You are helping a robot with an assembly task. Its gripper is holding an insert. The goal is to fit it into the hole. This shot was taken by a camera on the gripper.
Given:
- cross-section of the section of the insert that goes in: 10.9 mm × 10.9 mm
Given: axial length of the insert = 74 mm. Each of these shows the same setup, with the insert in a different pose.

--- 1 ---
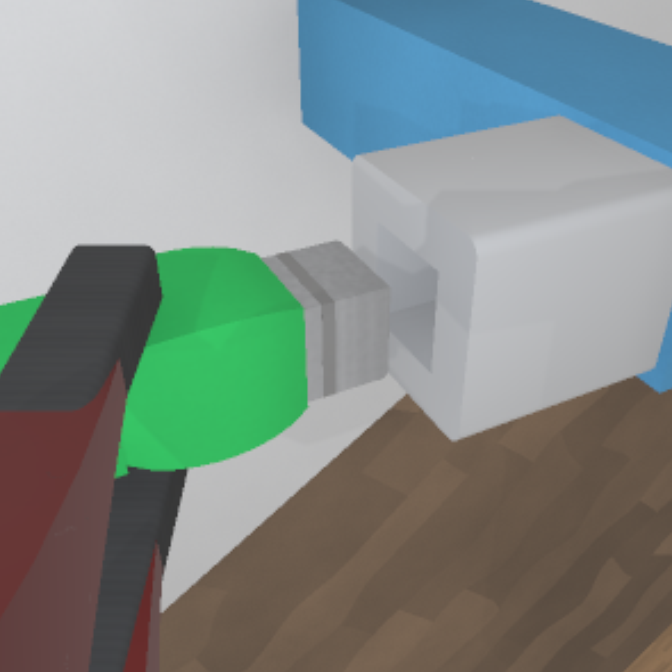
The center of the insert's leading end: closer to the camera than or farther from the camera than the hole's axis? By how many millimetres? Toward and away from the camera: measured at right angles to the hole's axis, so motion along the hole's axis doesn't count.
0.0 mm
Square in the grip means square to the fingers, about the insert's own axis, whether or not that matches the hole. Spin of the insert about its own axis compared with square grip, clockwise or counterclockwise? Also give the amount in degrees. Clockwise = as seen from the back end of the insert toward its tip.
0°

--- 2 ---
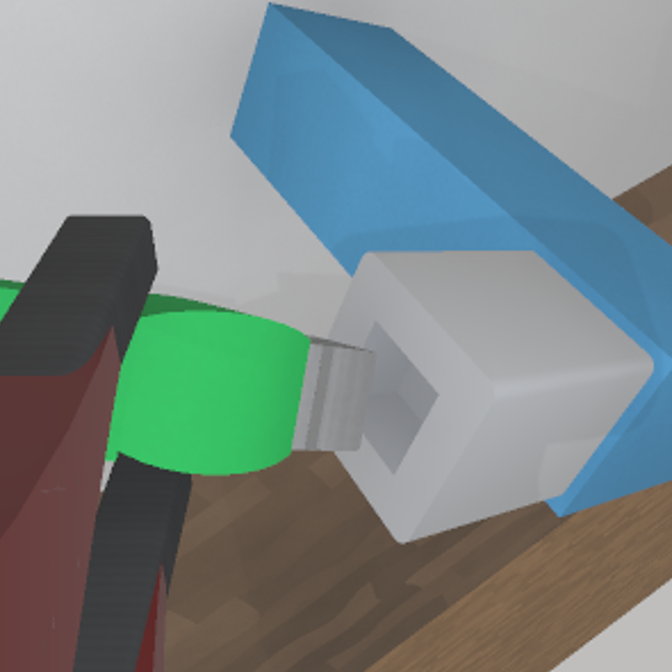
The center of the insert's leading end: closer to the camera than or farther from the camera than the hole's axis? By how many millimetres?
farther, 4.0 mm
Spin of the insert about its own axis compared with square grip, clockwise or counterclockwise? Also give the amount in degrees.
counterclockwise, 21°

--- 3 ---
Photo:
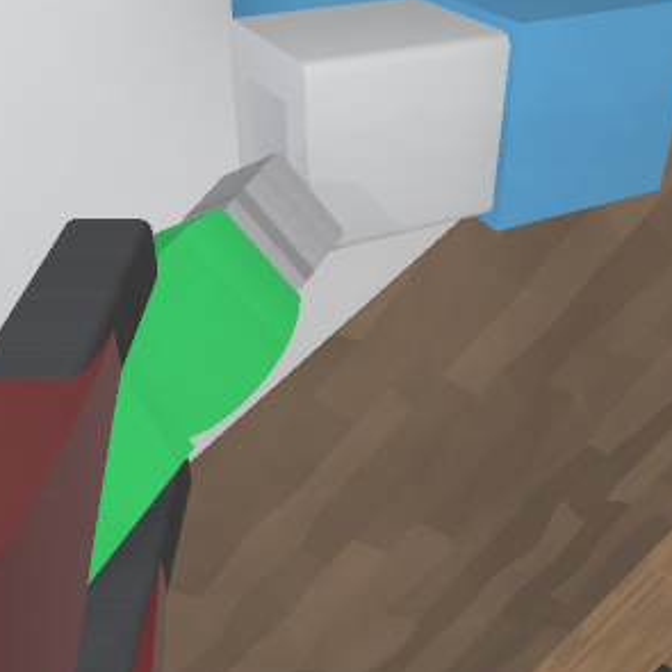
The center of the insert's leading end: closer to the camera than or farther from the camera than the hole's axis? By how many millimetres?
closer, 17.7 mm
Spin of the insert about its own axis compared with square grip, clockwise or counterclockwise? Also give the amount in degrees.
counterclockwise, 32°

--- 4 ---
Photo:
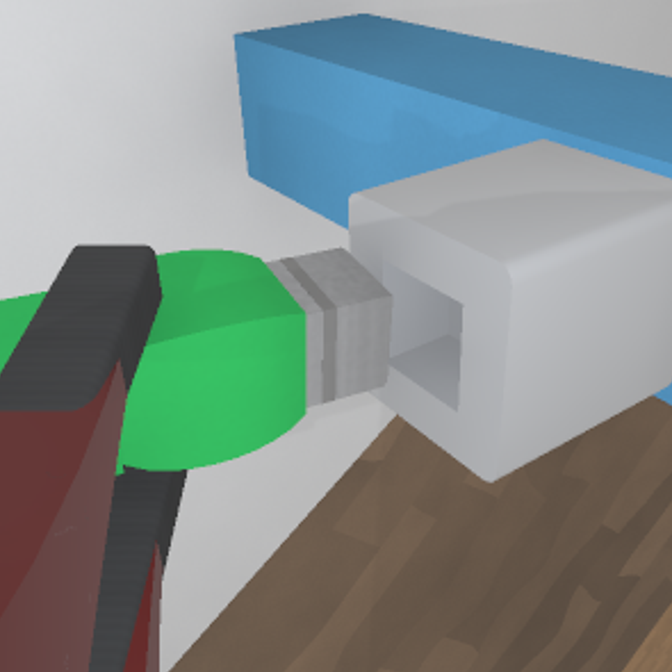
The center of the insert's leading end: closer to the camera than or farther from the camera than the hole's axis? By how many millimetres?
farther, 4.6 mm
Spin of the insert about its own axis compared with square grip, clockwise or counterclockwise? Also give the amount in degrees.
0°

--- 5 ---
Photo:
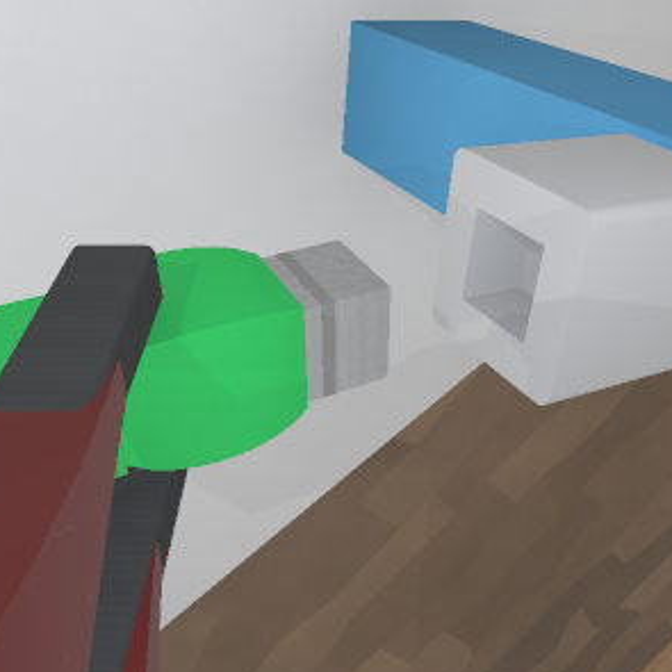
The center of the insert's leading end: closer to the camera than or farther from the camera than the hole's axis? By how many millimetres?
closer, 2.5 mm
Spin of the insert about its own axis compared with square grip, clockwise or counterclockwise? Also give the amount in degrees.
0°

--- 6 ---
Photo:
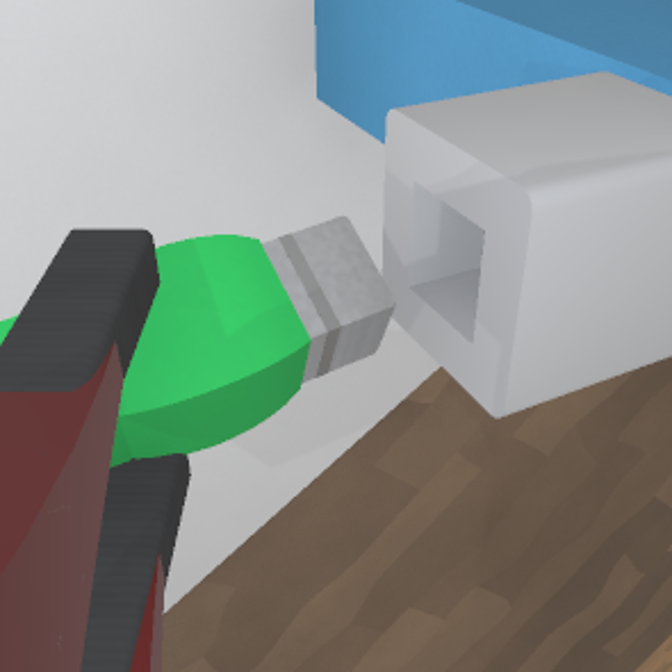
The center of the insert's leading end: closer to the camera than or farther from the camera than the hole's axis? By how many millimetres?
farther, 6.1 mm
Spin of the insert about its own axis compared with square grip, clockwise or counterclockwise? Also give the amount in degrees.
clockwise, 30°
